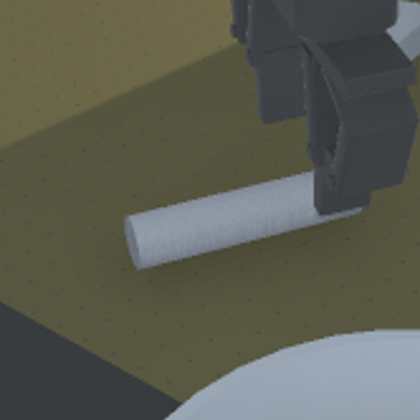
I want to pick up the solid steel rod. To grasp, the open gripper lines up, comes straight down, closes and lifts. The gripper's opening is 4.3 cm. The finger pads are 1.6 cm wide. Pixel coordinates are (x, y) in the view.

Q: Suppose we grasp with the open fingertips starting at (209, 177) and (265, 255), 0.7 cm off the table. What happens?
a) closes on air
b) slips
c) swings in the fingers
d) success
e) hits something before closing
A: d
